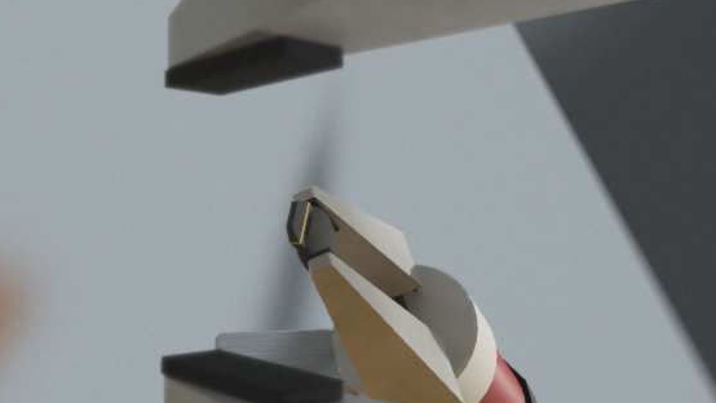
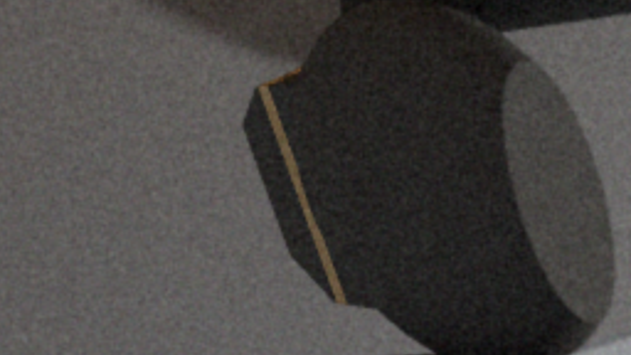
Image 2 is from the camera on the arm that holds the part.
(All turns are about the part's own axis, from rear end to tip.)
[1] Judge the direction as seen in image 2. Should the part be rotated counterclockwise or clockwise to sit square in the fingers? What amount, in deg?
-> 24° clockwise
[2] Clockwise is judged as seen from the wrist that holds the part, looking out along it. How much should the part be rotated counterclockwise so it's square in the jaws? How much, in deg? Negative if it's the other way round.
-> -24
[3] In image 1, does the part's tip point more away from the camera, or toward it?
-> Toward
